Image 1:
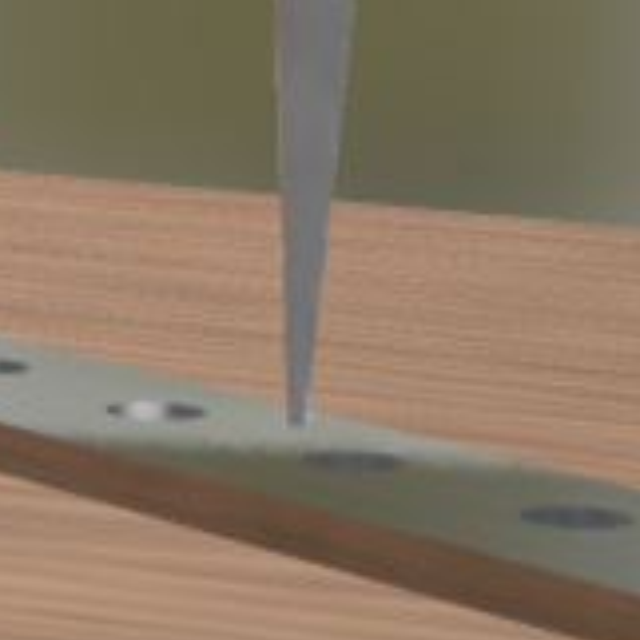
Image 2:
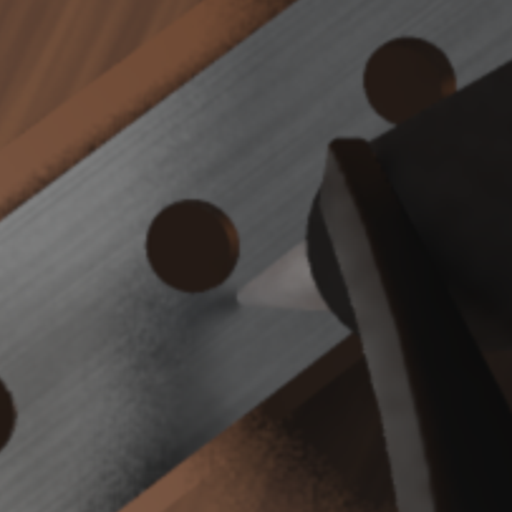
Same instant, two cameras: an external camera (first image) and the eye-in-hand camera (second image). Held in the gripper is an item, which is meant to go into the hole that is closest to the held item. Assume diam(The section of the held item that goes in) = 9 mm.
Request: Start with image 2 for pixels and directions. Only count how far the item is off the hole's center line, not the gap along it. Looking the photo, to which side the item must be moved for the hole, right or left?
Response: Left
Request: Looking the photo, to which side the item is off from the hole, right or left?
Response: Right
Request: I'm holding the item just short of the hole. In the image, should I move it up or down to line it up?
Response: up
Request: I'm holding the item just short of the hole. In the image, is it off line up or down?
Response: down
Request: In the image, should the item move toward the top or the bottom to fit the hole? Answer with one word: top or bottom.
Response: top
